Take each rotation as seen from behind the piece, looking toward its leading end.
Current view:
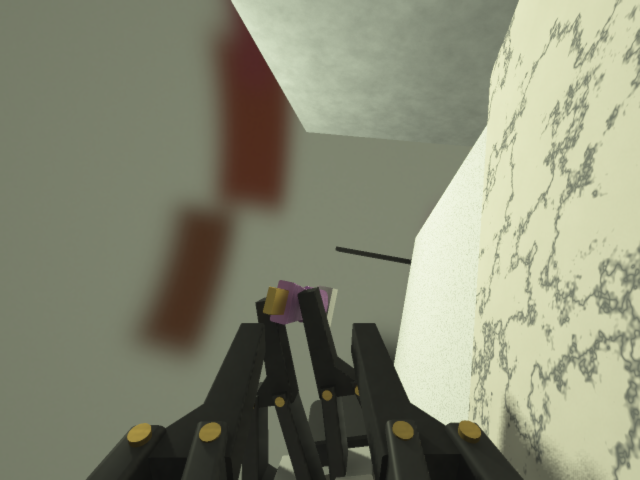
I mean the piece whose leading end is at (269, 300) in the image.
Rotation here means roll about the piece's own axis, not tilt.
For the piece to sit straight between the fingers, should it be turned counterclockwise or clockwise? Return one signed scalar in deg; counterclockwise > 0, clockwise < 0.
-23

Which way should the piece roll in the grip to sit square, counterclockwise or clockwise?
Clockwise
